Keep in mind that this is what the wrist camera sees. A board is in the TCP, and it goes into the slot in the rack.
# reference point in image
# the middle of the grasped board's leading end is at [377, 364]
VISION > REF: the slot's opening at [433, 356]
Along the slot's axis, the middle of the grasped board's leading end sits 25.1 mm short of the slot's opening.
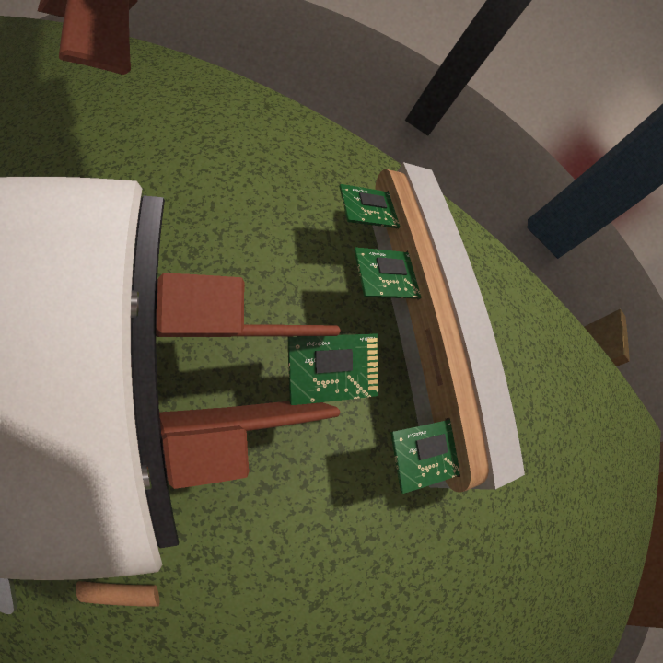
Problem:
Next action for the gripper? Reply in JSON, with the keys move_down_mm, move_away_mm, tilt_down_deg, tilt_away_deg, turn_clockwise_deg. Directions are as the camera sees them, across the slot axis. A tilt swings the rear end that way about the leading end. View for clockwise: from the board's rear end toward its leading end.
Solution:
{"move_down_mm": -1.3, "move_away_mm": 0.4, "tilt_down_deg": 0, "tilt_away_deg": 0, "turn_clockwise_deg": -21}
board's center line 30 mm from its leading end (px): [290, 371]
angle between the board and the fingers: 13°
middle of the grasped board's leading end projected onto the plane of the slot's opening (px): [434, 359]
